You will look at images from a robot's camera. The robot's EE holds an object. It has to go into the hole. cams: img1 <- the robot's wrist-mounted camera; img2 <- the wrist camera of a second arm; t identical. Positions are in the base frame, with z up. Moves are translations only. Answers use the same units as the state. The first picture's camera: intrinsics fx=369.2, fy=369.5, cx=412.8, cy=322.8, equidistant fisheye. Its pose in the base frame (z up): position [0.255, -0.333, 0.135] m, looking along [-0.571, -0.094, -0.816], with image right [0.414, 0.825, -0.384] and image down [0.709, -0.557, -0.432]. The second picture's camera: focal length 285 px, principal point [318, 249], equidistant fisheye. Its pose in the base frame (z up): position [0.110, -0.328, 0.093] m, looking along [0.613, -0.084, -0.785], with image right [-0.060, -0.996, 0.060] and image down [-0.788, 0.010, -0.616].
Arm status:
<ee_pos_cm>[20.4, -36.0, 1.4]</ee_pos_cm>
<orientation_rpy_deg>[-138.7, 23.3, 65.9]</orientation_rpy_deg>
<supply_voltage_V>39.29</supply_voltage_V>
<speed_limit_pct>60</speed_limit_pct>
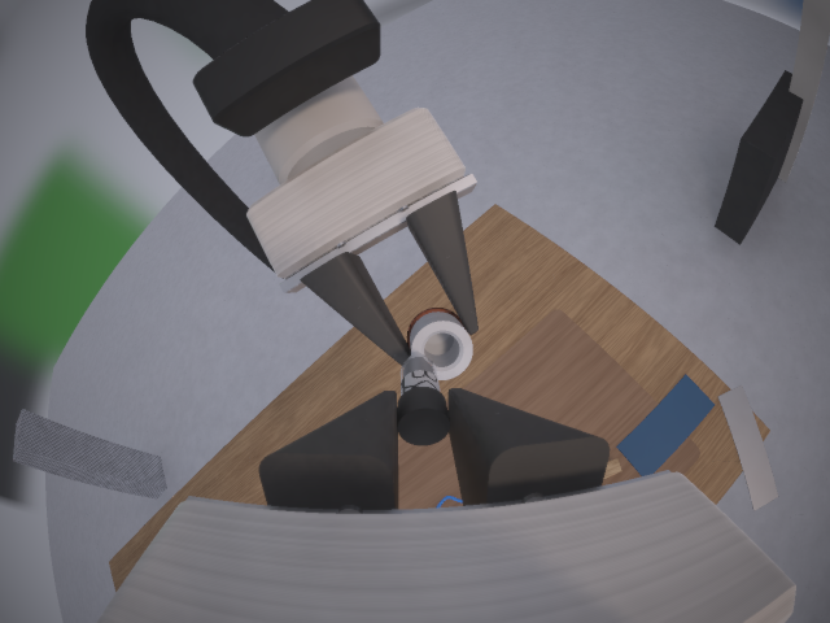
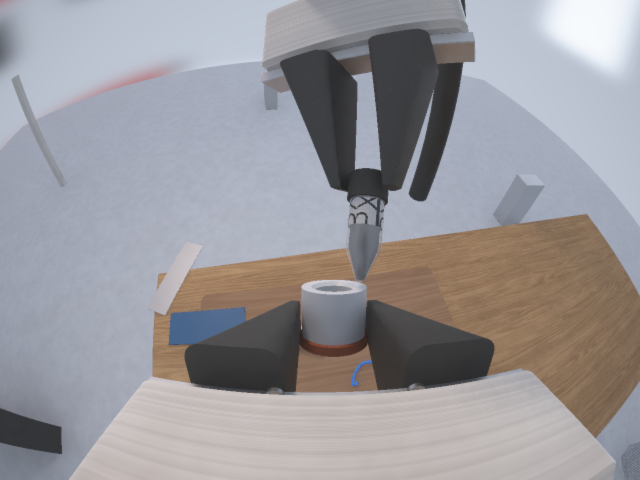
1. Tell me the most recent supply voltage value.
39.29 V
